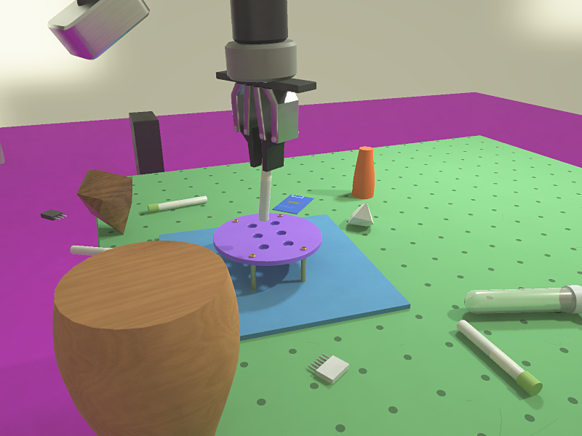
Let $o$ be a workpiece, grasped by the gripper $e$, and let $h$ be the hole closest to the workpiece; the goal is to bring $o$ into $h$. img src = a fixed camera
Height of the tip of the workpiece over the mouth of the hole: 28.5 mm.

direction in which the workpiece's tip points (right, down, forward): [-0.08, 0.94, 0.33]
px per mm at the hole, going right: 1.0
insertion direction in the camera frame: [0.00, 0.91, 0.41]
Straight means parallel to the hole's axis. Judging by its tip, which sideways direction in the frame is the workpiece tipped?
Left
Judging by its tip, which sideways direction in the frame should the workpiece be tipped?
Right
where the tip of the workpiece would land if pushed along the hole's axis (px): (264, 246)
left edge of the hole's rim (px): (257, 246)
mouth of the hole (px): (263, 246)
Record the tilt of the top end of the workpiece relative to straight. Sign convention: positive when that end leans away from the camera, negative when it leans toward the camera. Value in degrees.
5°
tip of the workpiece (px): (263, 219)
